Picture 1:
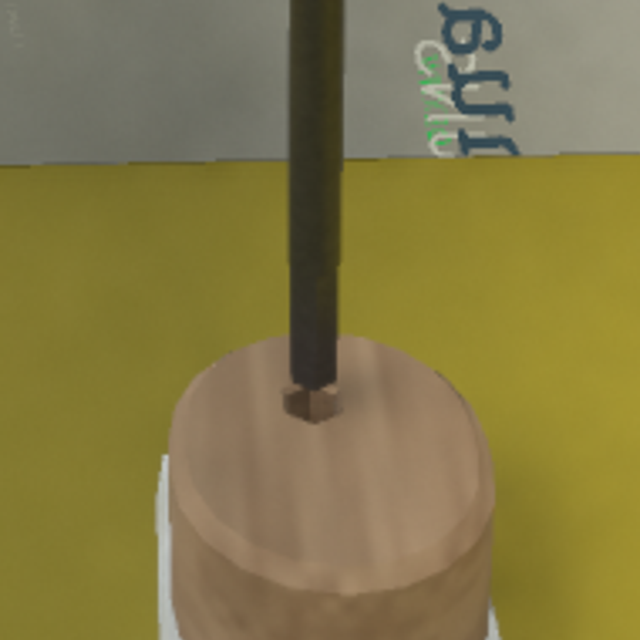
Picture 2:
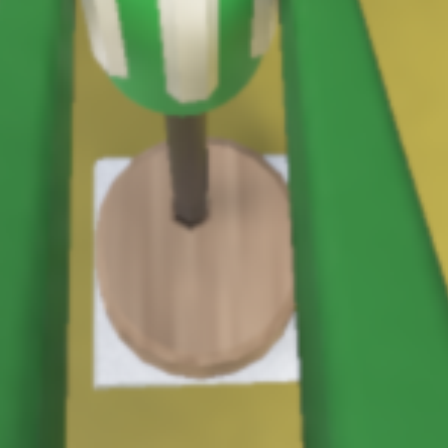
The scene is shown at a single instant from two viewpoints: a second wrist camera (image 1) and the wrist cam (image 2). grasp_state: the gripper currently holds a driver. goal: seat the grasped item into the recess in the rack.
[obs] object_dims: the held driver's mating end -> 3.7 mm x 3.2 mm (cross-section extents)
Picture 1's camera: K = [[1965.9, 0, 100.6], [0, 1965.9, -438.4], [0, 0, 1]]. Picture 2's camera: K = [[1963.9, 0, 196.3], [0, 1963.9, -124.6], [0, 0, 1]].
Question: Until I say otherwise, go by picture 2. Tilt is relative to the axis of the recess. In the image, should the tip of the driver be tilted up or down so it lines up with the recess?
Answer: down

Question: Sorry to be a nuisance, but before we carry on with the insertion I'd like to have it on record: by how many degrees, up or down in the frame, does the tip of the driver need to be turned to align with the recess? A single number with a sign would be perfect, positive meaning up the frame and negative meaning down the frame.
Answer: -2°
